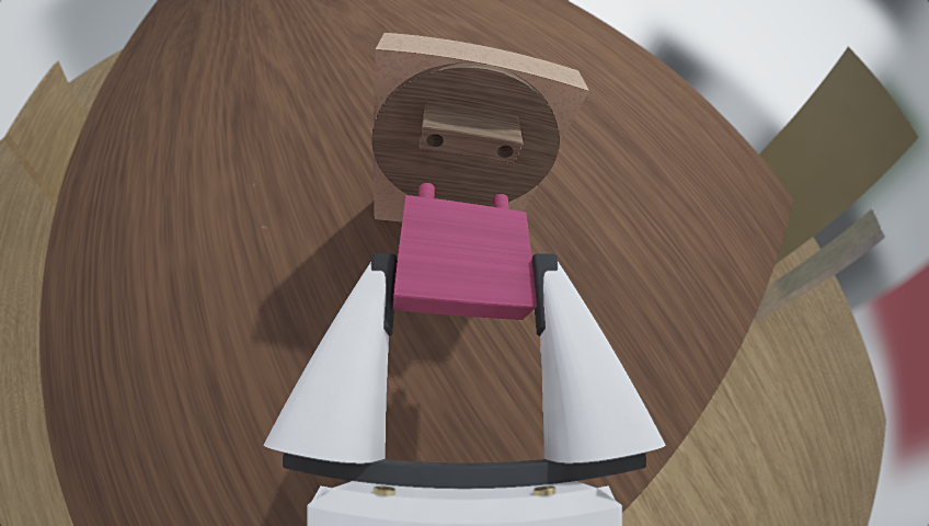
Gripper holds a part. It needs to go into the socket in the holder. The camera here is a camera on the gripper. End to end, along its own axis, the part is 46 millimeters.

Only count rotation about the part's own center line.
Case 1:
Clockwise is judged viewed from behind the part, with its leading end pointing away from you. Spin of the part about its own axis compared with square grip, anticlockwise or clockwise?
clockwise
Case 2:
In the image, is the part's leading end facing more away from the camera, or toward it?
away
